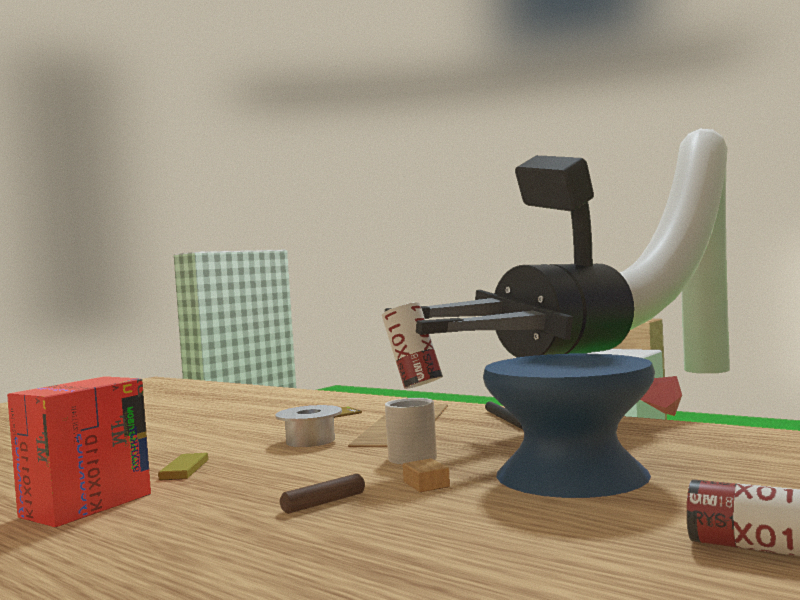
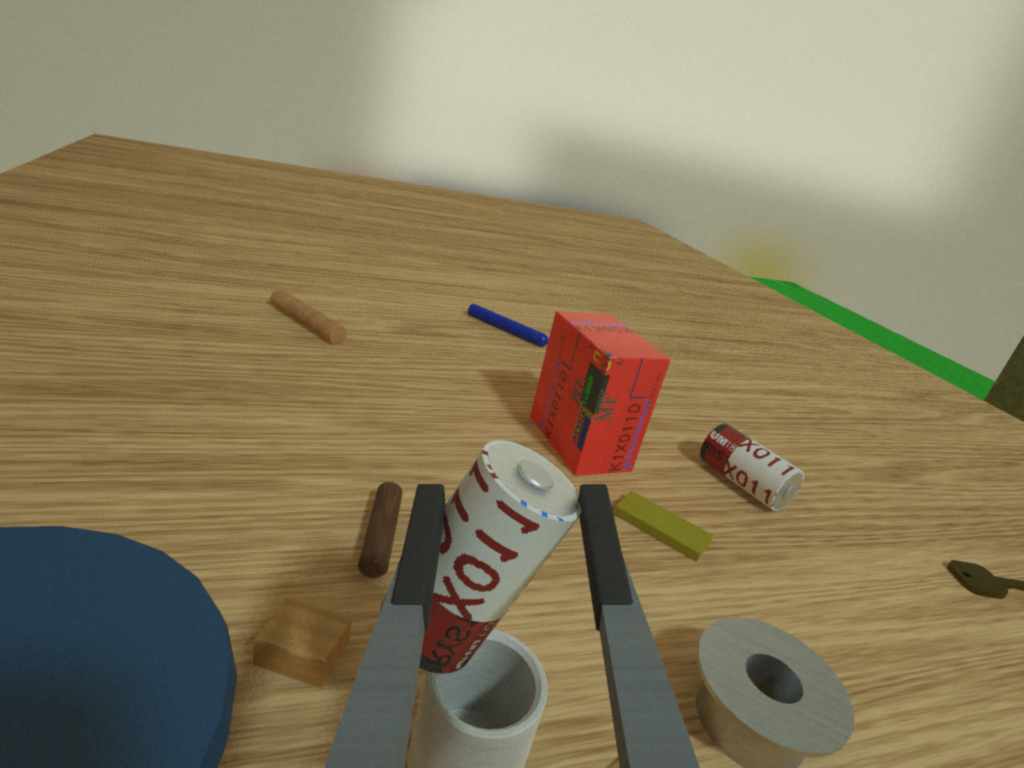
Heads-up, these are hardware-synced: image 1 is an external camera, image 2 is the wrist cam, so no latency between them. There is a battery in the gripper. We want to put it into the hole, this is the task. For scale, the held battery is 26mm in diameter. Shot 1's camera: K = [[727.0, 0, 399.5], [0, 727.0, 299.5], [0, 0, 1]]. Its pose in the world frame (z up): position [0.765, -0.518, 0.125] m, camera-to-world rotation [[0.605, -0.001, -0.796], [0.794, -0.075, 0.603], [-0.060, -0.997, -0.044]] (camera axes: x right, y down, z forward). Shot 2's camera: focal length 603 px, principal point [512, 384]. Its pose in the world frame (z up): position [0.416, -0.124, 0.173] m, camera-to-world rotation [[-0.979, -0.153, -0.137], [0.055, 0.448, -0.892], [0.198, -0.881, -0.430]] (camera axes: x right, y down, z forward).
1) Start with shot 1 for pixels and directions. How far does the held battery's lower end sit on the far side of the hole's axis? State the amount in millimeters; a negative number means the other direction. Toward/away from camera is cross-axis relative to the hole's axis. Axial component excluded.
-14.7
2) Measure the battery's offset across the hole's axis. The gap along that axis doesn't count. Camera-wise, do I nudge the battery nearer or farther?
farther
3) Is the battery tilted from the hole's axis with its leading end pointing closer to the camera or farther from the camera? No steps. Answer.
closer
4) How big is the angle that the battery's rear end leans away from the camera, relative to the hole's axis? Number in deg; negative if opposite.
15
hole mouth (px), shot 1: [409, 402]
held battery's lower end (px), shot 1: [423, 383]
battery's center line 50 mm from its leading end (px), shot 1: [400, 309]
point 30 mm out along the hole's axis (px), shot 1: [406, 357]
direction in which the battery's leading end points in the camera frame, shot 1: [0.29, 0.93, -0.21]
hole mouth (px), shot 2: [487, 677]
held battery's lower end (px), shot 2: [427, 627]
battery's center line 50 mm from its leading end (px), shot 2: [534, 477]
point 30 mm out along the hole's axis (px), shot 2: [509, 593]
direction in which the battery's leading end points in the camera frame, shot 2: [-0.52, 0.79, 0.32]
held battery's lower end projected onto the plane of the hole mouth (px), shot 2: [419, 667]
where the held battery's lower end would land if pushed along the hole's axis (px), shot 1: [425, 405]
